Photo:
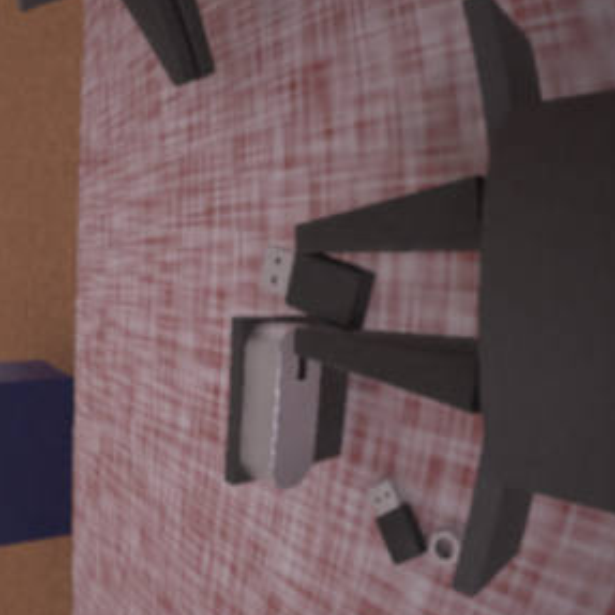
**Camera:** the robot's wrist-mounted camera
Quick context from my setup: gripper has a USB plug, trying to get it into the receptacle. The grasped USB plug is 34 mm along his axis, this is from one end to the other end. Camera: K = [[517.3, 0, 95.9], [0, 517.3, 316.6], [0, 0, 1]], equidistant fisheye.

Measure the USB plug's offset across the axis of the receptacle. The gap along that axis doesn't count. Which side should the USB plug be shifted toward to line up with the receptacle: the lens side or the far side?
the far side
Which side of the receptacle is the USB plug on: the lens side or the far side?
the lens side
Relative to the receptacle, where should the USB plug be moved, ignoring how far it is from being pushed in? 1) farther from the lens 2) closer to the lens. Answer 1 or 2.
1
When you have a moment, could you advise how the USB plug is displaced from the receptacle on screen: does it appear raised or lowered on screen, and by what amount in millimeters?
Raised, 28.5 mm
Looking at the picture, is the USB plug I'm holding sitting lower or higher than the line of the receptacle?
higher
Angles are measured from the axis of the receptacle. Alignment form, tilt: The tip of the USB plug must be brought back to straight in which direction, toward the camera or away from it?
The tip must be brought back 4° away from the camera.
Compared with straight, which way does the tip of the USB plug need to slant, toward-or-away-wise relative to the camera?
Away from the camera
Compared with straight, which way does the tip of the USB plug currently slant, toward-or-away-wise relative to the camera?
Toward the camera
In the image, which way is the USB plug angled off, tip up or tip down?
Tip up
